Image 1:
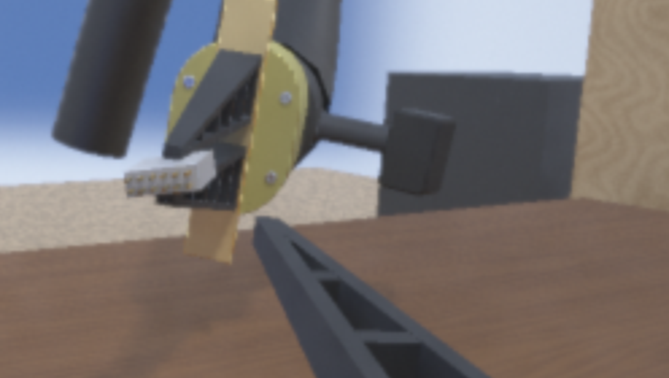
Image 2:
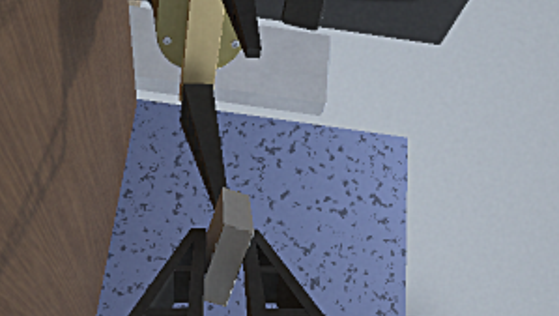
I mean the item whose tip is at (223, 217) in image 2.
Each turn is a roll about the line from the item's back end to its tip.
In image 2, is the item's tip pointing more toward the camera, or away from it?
away
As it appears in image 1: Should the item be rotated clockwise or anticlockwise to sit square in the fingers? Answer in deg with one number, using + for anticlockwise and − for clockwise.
-17
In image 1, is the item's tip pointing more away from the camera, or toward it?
toward
